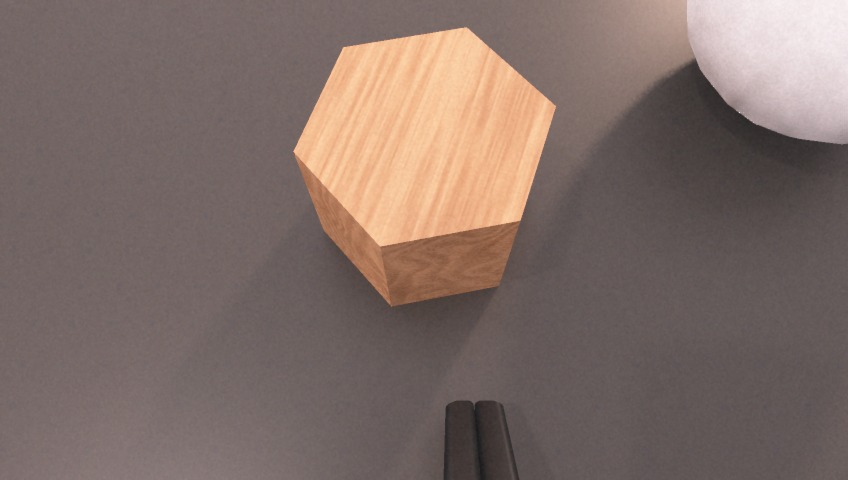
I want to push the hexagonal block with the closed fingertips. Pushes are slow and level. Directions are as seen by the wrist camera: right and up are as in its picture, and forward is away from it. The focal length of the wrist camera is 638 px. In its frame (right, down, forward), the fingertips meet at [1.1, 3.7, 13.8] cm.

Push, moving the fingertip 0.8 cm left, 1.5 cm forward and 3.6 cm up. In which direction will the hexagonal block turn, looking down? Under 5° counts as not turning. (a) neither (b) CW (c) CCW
a
